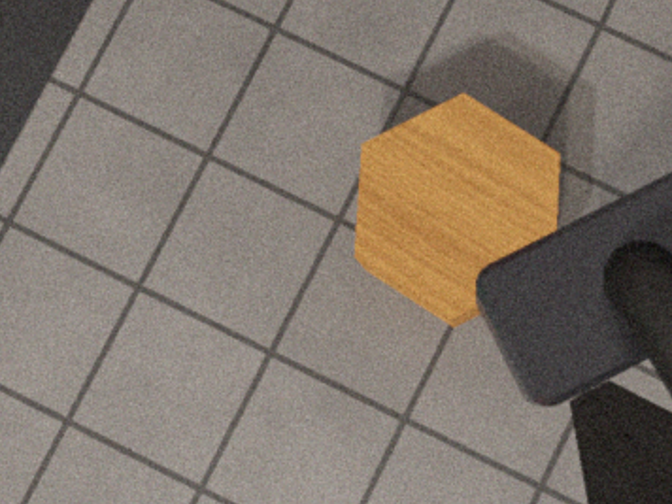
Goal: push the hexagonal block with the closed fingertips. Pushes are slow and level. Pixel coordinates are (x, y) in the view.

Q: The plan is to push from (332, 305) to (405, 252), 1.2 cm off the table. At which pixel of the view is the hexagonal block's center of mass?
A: (458, 214)

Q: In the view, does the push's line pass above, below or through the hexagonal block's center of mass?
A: Through it

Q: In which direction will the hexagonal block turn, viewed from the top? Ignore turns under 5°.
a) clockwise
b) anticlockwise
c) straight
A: c
